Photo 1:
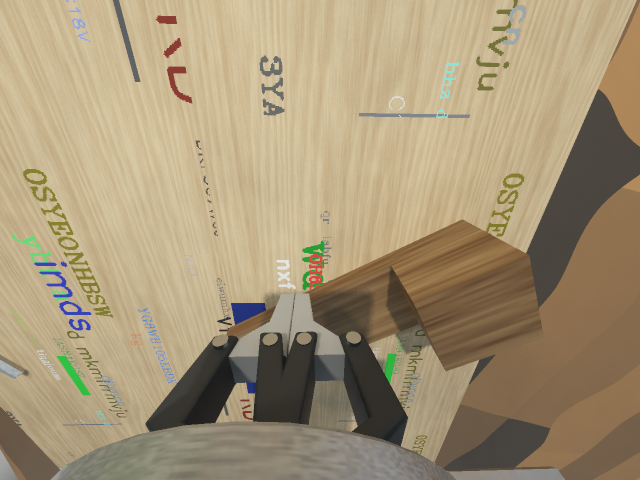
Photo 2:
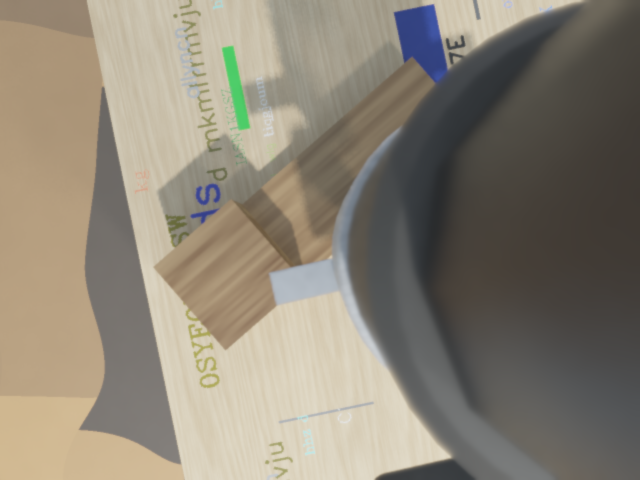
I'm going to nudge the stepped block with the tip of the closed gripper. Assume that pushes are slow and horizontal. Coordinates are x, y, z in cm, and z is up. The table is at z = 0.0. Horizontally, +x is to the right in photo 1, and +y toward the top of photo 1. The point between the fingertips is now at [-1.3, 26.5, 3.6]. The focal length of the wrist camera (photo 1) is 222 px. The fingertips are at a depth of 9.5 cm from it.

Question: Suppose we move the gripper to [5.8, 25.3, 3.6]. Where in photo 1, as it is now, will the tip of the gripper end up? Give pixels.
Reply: [453, 322]

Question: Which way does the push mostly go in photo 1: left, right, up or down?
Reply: right

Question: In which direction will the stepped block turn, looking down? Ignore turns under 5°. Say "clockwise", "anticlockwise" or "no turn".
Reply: clockwise

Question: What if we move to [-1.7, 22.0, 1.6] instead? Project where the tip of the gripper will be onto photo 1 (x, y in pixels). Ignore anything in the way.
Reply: [293, 341]

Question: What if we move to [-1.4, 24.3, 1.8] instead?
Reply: [298, 315]

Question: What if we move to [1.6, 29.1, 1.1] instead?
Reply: [356, 226]

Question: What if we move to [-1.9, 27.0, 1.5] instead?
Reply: [286, 268]

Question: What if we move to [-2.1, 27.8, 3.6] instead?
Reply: [274, 278]

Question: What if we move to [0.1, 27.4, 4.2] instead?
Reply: [327, 296]
